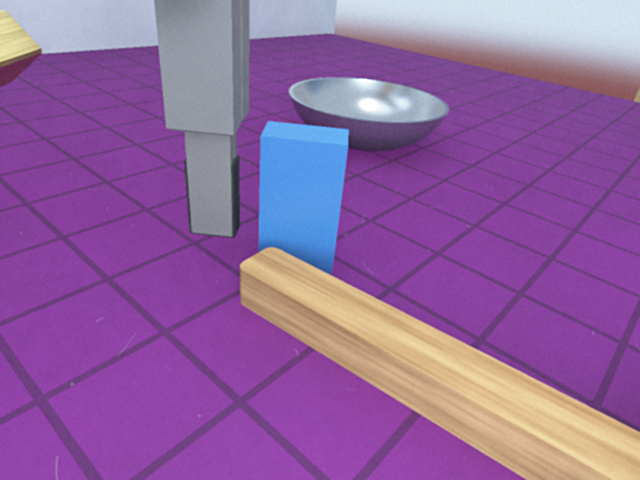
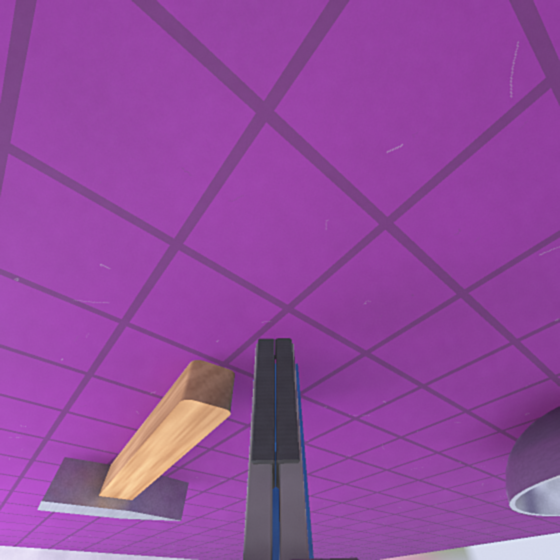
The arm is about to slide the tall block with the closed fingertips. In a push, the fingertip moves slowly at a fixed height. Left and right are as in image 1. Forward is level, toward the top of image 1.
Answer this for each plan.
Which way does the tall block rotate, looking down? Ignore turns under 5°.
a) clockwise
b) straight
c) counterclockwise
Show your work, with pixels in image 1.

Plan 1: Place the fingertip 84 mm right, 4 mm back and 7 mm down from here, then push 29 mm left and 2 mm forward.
Center of mass: [301, 201]
Path: [363, 254] to [311, 249]
The line of the push goes through the center of mass.
That leaves almost no lever to turn it.
Answer: b
